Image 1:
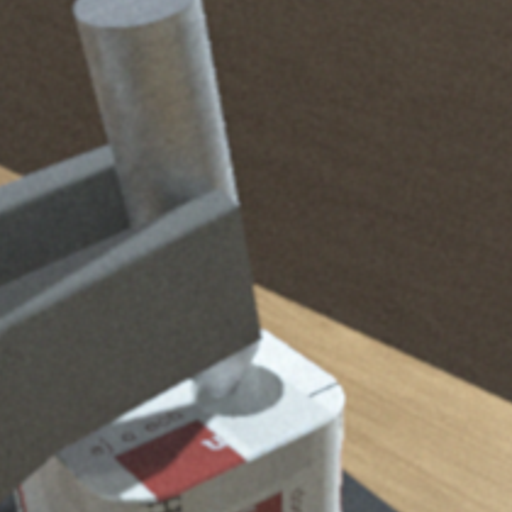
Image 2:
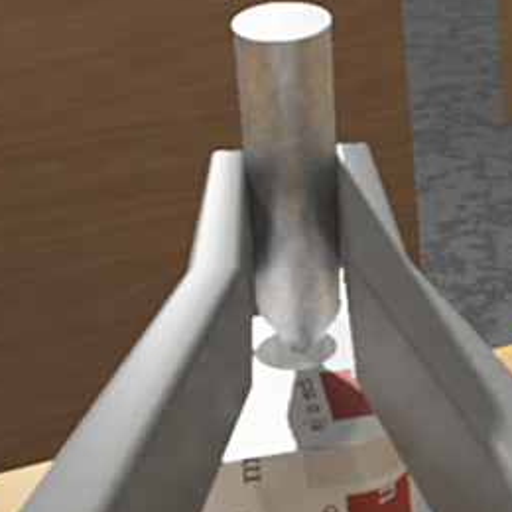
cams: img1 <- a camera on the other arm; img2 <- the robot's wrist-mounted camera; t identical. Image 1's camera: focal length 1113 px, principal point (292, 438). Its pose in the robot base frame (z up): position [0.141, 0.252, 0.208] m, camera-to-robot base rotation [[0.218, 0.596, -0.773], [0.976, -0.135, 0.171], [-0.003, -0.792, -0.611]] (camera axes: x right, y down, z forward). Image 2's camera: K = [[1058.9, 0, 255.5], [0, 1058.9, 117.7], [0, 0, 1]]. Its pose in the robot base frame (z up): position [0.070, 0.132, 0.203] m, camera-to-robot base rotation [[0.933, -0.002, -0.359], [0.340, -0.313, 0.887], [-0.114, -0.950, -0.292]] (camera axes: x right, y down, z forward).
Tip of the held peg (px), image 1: (222, 387)
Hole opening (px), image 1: (236, 388)
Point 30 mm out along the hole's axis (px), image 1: (228, 189)
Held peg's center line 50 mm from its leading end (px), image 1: (144, 38)
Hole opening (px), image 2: (295, 348)
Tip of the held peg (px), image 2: (302, 345)
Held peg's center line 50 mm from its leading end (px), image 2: (283, 50)
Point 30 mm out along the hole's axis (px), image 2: (275, 172)
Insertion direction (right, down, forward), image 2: [0.11, 0.95, 0.29]
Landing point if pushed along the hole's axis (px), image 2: (303, 356)
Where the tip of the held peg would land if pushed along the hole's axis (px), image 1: (223, 399)

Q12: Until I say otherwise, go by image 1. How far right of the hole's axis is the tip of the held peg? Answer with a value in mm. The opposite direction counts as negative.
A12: -1.9

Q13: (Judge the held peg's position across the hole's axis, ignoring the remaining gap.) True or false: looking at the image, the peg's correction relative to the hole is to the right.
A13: True

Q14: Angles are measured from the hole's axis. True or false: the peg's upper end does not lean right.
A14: true

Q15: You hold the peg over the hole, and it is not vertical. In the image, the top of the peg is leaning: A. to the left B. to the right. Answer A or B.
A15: A

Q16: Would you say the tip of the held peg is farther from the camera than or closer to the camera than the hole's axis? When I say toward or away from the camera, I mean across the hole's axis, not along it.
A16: Closer

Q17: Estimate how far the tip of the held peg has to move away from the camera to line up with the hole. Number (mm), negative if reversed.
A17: 2.3

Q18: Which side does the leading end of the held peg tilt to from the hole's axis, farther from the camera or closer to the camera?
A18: Farther

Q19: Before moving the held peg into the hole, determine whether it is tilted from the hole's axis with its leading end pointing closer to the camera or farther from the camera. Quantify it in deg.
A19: Farther, 7°
